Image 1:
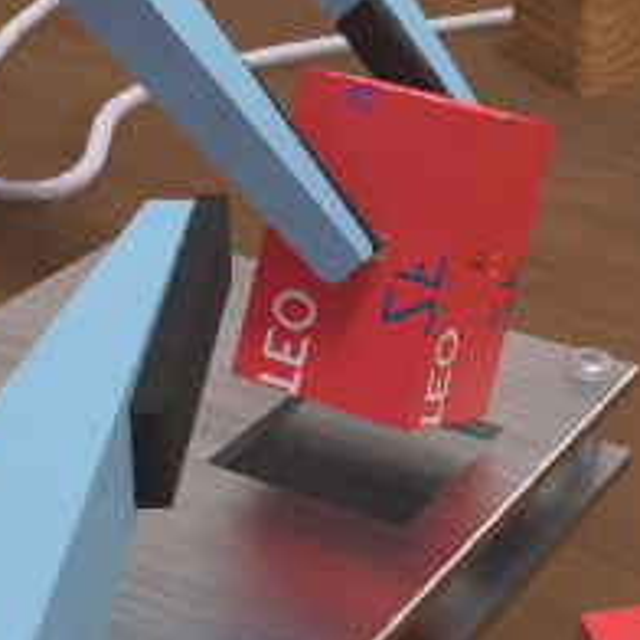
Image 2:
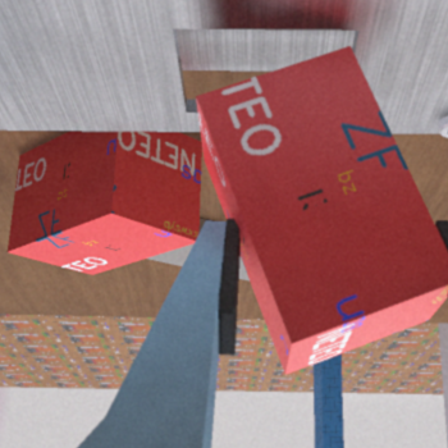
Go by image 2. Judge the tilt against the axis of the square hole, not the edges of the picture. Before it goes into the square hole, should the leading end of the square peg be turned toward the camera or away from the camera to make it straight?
away
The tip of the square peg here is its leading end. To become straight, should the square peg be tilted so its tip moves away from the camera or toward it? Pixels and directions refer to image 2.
It should be tilted so its tip moves away from the camera.
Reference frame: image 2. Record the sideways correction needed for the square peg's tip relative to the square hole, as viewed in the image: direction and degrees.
Right, 21°
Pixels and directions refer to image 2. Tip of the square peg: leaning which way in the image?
Left
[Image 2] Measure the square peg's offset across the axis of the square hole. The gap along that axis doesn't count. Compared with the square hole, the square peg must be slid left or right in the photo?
Left
